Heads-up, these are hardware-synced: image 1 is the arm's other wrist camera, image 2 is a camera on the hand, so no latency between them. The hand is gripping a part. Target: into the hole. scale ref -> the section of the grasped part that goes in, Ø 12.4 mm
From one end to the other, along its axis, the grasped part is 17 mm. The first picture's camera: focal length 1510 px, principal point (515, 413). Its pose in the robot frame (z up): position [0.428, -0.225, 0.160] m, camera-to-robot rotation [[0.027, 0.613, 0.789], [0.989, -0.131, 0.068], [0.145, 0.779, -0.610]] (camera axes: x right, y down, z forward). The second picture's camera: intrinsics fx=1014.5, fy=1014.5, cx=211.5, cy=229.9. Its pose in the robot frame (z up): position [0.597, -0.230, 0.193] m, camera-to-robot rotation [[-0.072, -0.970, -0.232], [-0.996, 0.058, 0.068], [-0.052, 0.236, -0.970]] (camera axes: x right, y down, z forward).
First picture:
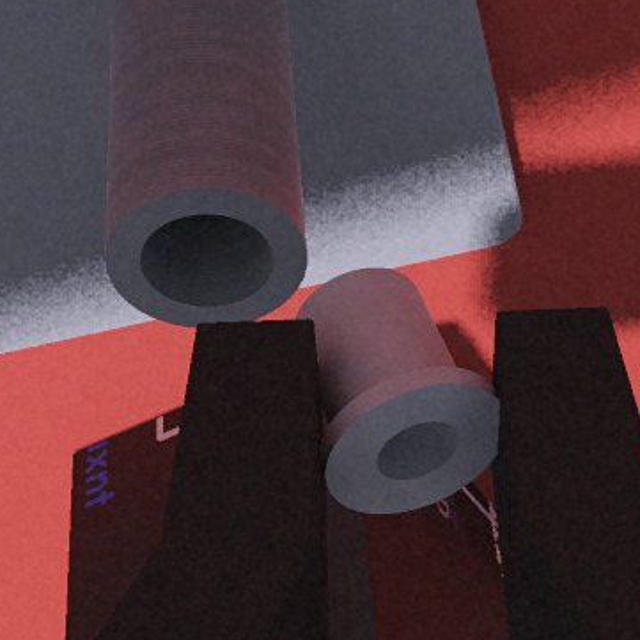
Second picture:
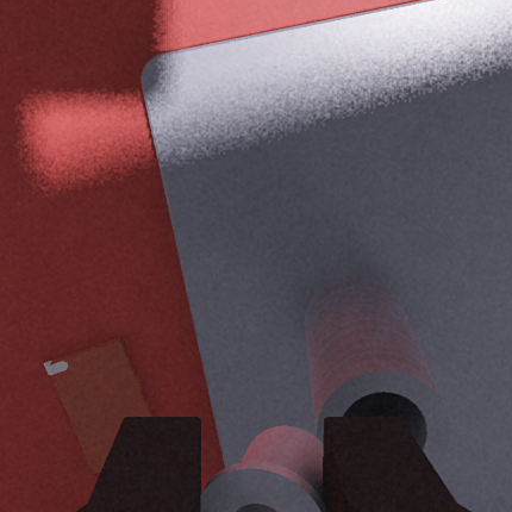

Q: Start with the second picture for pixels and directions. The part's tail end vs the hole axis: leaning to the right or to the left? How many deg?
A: left, 14°
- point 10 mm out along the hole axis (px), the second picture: (391, 464)
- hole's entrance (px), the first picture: (207, 262)
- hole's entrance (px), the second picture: (382, 432)
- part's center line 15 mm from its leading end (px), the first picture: (411, 435)
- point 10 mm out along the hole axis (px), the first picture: (209, 339)
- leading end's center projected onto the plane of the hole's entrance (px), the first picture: (349, 243)
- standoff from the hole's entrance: 9.6 mm
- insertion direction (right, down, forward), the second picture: [0.05, -0.24, 0.97]
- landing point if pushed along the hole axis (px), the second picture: (288, 437)
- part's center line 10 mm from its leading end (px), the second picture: (272, 503)
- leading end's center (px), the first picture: (357, 317)
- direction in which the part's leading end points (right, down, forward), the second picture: [0.28, -0.24, 0.93]
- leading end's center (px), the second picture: (289, 467)
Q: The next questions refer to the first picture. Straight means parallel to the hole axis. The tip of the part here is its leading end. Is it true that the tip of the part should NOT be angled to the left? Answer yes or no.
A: yes
